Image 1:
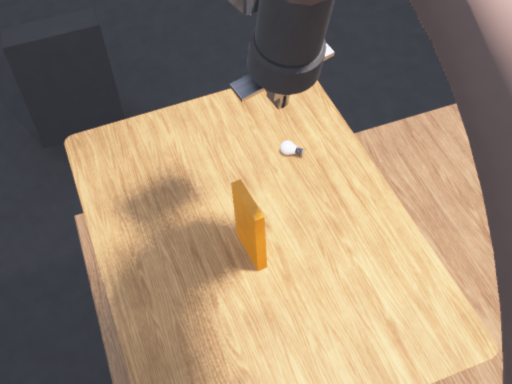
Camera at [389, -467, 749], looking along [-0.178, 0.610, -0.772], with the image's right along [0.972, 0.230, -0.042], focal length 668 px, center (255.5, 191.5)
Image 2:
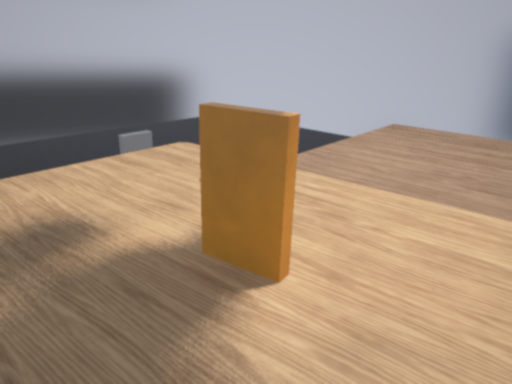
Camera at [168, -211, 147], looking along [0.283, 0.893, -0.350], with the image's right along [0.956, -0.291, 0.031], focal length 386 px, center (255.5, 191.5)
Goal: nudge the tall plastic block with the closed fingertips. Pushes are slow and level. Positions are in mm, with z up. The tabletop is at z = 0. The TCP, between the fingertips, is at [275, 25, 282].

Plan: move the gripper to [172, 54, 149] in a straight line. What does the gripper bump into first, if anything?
Nothing
